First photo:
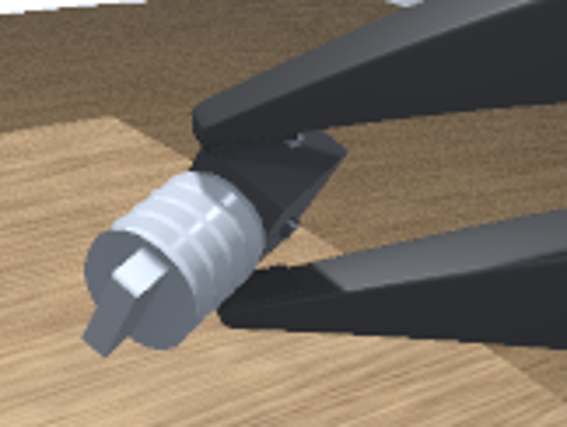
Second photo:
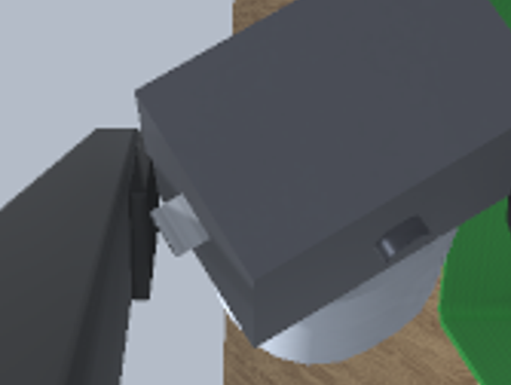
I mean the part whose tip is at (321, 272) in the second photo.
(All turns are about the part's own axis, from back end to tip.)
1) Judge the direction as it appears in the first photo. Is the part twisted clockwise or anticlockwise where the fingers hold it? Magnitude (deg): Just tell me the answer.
31.4° clockwise
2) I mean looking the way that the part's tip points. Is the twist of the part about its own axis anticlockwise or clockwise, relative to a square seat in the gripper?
Anticlockwise
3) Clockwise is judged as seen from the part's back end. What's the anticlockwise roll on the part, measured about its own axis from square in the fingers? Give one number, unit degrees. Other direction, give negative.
+31.4
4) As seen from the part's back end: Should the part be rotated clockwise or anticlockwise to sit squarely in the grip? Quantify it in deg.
31.4° clockwise
